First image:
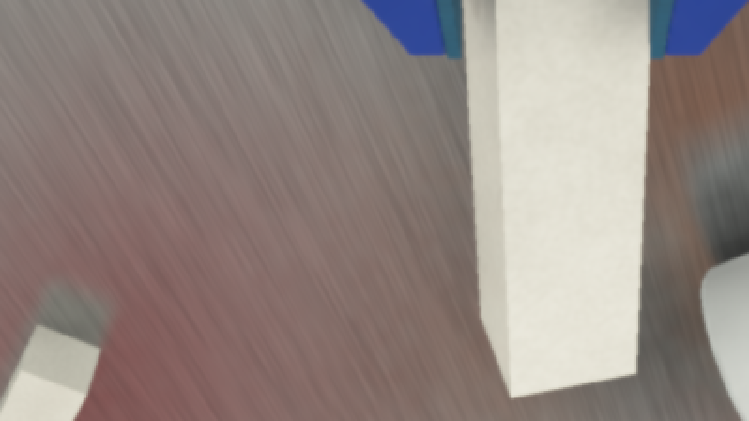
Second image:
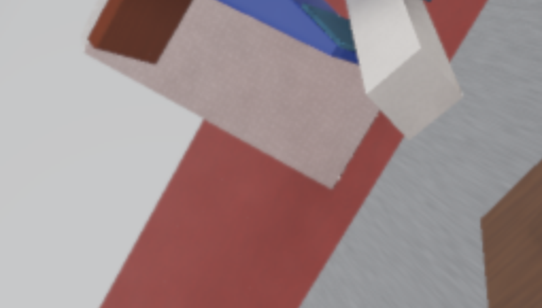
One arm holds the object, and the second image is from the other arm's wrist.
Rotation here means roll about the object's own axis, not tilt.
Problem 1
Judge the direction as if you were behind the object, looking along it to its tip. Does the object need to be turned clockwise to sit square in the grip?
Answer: yes
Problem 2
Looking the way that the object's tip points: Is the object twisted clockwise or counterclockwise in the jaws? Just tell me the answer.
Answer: counterclockwise
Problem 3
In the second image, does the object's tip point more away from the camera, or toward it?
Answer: toward
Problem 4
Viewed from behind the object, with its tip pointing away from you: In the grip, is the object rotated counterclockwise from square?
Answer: yes
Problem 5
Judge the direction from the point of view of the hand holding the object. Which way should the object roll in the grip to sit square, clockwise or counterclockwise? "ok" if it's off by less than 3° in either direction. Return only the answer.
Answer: clockwise
